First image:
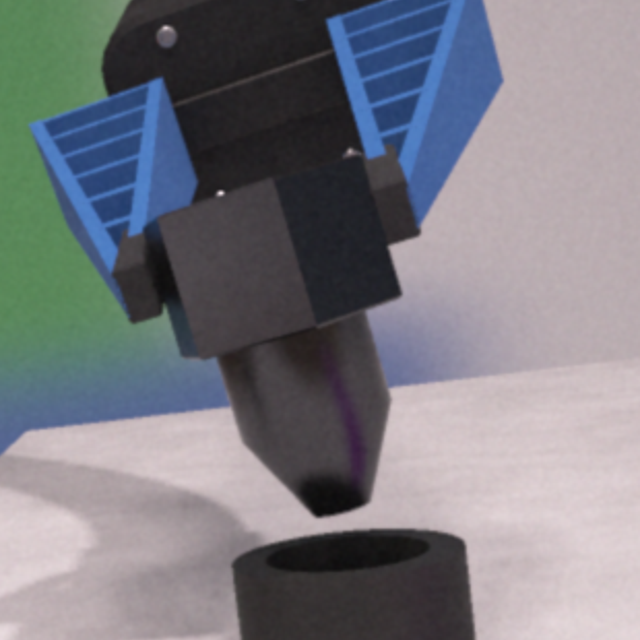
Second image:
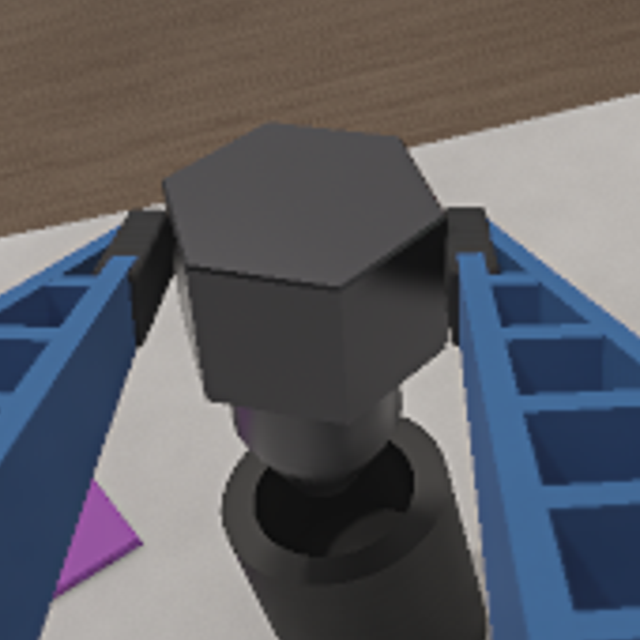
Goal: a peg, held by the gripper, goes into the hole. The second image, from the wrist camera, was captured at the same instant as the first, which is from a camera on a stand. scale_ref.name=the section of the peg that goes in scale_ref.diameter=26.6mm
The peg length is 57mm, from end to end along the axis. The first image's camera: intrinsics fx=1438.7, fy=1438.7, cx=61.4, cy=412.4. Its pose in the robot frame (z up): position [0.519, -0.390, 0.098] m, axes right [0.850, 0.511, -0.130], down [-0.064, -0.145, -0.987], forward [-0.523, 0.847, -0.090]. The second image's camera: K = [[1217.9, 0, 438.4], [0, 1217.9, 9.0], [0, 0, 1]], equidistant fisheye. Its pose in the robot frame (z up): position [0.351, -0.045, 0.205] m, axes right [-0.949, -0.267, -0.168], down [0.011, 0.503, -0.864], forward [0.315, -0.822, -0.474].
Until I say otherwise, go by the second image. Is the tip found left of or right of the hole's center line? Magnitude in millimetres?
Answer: left, 0.7 mm
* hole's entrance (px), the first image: (346, 553)
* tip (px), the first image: (342, 508)
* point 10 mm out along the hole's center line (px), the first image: (340, 495)
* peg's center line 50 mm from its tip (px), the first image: (258, 230)
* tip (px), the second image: (322, 473)
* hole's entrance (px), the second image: (333, 490)
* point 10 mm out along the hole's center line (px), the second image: (319, 453)
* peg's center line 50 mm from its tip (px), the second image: (302, 237)
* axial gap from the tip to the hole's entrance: 7.4 mm
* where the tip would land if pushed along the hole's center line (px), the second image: (332, 501)
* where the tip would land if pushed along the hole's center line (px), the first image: (347, 550)
